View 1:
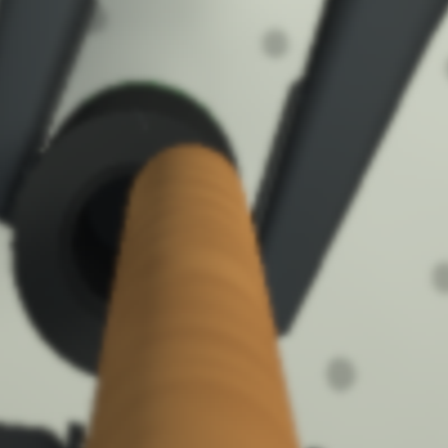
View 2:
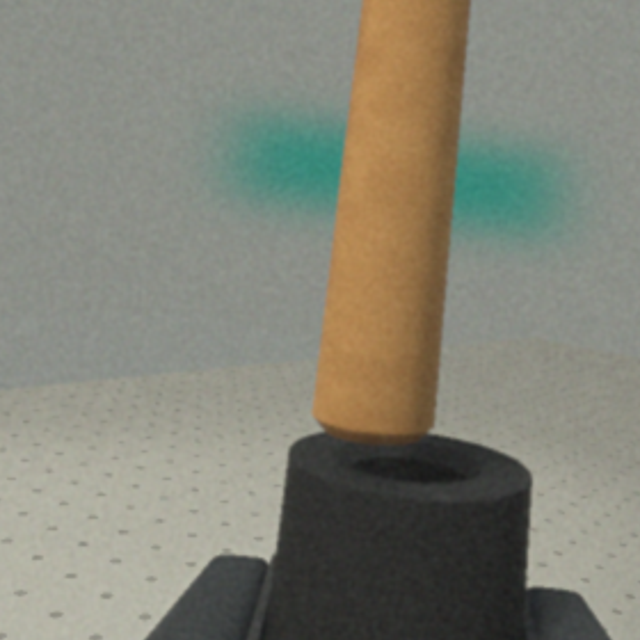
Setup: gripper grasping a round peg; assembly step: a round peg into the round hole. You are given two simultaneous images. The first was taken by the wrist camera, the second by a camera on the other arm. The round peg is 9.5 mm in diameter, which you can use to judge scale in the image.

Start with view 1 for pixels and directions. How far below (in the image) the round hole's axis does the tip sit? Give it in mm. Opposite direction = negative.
-3
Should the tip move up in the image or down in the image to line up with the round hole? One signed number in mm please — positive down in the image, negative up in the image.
+3
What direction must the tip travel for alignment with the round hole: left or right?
left
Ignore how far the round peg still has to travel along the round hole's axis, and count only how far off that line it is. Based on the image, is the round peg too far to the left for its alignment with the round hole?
No
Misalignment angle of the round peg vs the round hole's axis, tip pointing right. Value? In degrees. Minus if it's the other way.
0
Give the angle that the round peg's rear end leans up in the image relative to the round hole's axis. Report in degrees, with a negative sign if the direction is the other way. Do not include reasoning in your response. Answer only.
0
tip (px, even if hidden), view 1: (188, 208)
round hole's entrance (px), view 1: (131, 243)
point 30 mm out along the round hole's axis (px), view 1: (115, 343)
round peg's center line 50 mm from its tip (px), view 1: (191, 398)
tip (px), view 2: (371, 431)
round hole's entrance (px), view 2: (410, 459)
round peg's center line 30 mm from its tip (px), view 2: (411, 52)
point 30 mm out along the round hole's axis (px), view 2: (443, 97)
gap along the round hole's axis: 3 mm
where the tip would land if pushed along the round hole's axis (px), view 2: (367, 471)
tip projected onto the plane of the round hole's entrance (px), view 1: (188, 201)
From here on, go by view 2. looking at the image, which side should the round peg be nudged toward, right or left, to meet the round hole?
right
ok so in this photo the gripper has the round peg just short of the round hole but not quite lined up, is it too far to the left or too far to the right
too far to the left
